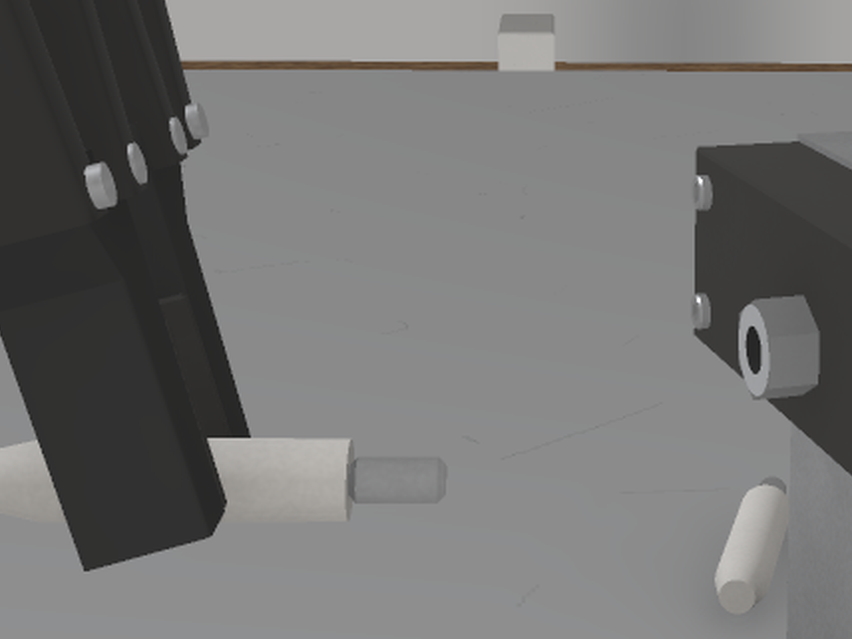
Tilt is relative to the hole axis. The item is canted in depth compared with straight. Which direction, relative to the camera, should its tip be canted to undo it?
Away from the camera
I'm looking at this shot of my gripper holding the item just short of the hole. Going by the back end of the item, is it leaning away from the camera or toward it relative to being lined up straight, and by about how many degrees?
Away from the camera, 13°
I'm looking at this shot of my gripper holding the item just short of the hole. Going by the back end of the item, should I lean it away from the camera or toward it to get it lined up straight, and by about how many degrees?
Toward the camera, 13°
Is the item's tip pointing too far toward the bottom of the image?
Yes
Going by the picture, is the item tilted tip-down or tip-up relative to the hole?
tip-down
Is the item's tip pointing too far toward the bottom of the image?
Yes
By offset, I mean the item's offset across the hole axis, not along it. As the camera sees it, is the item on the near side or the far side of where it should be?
the far side
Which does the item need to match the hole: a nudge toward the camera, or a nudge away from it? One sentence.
It needs a nudge toward the camera.
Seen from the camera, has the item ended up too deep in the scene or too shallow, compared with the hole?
Too deep
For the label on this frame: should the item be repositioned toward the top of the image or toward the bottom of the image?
Top
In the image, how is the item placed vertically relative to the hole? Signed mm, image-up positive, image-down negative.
-11.7 mm
